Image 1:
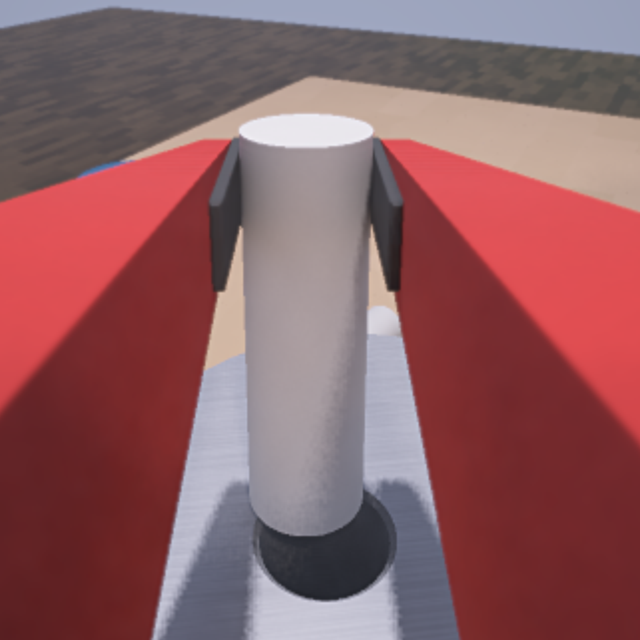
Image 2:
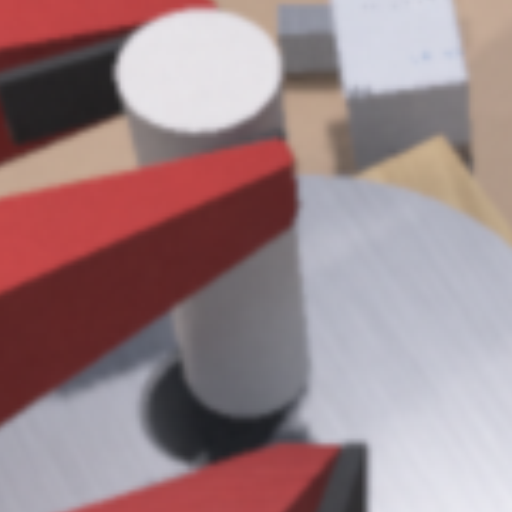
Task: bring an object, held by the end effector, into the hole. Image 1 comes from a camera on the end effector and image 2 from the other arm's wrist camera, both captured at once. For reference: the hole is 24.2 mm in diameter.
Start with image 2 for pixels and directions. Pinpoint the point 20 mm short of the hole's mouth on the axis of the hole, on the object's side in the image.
x=192, y=338

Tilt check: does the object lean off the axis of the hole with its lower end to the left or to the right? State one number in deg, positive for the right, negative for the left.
-4

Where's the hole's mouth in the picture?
x=214, y=401

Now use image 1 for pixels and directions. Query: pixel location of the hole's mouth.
x=324, y=534

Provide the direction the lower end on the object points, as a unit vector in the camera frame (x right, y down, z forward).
[0.00, 0.95, 0.30]

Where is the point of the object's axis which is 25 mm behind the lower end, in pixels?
x=306, y=383

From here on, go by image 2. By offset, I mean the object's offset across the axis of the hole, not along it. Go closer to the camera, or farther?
Closer.

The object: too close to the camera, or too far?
Too far

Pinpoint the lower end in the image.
x=248, y=366

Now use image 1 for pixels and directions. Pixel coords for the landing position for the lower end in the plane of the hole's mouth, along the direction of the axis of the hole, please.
x=306, y=500

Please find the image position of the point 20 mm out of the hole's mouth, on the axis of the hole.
x=324, y=448

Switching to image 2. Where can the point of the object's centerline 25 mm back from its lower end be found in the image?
x=234, y=281

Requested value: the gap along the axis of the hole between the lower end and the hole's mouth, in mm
1.2

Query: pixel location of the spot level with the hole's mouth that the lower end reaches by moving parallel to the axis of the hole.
x=249, y=370

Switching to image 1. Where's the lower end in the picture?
x=306, y=495

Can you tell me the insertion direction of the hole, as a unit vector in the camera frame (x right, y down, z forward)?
[0.01, 0.93, 0.37]
